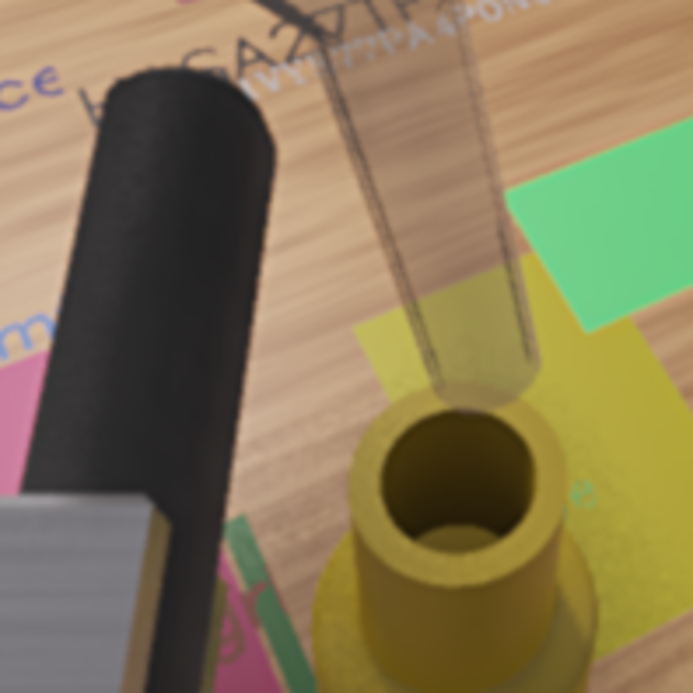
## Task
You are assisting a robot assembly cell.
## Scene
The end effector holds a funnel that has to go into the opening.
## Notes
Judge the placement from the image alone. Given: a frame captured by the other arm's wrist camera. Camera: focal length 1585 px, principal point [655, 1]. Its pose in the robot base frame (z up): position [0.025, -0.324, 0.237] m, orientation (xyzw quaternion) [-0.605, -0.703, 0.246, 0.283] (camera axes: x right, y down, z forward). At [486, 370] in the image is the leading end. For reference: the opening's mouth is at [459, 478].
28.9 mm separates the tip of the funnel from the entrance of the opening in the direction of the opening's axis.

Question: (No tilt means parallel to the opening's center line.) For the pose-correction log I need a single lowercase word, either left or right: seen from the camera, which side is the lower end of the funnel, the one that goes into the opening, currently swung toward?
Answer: right
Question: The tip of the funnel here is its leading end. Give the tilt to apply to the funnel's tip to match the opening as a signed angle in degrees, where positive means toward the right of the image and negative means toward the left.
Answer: -13.1°
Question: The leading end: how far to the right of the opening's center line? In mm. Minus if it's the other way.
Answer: +2.3
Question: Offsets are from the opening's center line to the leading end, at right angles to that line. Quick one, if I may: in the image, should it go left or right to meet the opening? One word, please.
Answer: left
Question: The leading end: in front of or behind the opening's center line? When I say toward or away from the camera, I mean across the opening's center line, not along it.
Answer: in front
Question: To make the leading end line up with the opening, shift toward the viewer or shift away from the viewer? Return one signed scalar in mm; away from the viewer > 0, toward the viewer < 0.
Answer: +4.1
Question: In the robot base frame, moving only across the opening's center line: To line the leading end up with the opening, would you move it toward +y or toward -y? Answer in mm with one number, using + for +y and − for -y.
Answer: -2.9
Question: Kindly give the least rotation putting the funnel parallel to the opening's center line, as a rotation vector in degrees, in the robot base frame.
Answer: [-15, 11, 0]
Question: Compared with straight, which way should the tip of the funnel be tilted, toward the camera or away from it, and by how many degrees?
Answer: Away from the camera, 13.3°
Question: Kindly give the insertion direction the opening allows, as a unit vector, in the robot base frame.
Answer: [0.00, 0.00, -1.00]
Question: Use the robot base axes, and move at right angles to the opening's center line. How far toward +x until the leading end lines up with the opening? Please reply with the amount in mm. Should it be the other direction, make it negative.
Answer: -3.7
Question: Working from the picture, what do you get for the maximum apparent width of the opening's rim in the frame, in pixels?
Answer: 159 px
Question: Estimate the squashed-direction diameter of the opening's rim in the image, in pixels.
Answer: 145 px
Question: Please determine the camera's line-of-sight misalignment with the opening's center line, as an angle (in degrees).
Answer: 26.9 degrees
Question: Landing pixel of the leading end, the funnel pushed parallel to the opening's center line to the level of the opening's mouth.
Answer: [479, 516]
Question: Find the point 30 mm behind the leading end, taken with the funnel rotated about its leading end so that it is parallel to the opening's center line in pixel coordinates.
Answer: [495, 165]
